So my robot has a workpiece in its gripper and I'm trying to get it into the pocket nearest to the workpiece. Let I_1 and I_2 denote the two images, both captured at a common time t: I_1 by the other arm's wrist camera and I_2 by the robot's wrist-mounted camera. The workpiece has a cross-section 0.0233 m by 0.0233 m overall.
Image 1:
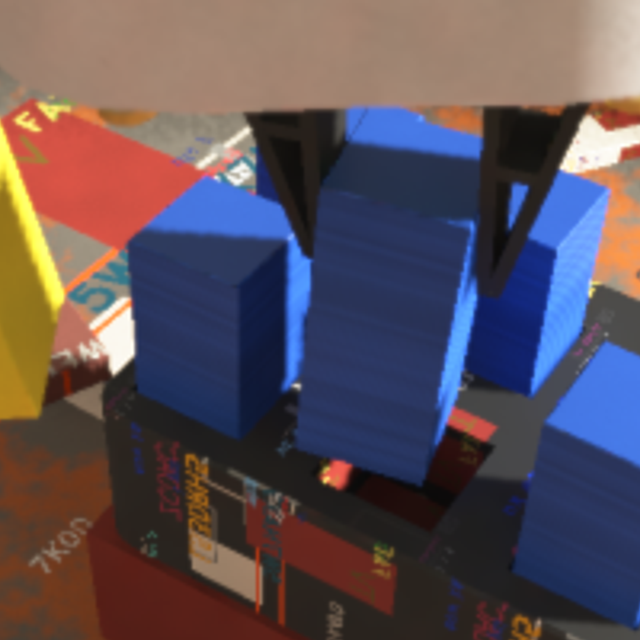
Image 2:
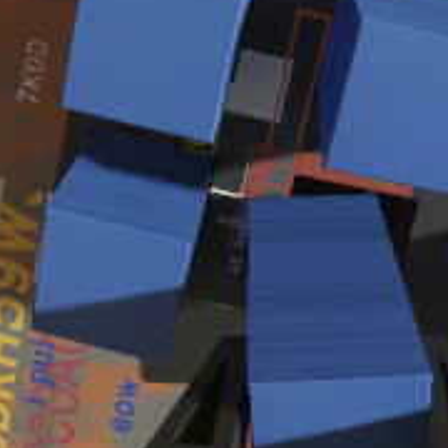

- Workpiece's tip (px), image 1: [377, 423]
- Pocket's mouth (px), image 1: [404, 459]
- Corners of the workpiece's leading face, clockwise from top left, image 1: [336, 363], [456, 398], [421, 487], [294, 449]
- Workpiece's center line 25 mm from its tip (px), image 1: [392, 321]
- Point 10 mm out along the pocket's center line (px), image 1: [408, 421]
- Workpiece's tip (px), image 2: [313, 251]
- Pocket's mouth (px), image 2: [342, 243]
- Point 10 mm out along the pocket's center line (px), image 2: [345, 267]
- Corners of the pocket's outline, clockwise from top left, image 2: [294, 173], [420, 199], [387, 307], [267, 285]
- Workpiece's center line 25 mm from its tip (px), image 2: [322, 320]
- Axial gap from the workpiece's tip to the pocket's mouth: 6 mm
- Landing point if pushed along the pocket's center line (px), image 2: [312, 237]
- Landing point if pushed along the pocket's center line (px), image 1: [375, 446]
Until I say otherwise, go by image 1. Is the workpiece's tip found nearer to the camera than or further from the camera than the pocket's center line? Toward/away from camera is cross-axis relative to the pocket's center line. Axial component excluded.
Further
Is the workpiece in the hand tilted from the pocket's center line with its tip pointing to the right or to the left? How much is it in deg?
2° left
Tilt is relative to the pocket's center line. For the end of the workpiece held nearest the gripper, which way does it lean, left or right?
right
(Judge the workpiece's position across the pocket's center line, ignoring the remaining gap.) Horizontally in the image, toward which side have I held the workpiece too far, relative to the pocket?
The left.
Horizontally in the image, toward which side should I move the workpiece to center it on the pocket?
The right.
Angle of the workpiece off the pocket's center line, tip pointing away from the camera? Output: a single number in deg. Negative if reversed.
1
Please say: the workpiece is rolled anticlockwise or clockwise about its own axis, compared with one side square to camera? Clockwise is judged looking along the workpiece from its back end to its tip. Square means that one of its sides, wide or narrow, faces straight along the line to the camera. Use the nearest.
Clockwise
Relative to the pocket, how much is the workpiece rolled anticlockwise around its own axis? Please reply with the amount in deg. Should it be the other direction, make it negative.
14
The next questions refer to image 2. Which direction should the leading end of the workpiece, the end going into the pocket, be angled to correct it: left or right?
right
